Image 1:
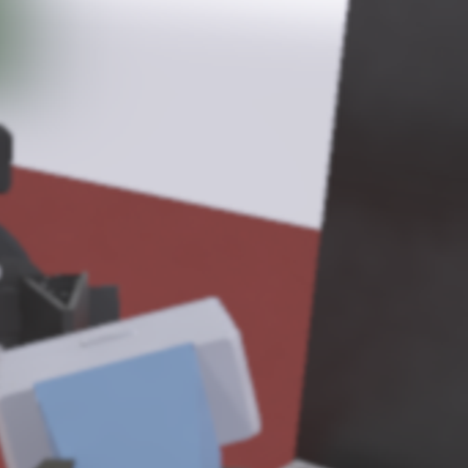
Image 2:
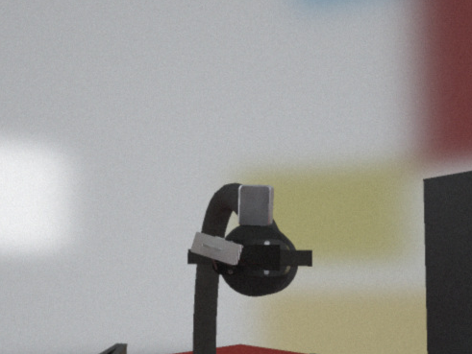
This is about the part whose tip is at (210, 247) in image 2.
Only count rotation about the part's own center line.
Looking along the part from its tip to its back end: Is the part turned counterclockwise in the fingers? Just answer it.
no
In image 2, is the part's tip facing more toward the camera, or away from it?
toward
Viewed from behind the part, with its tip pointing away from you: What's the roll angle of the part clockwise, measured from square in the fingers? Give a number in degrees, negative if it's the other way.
-16.7
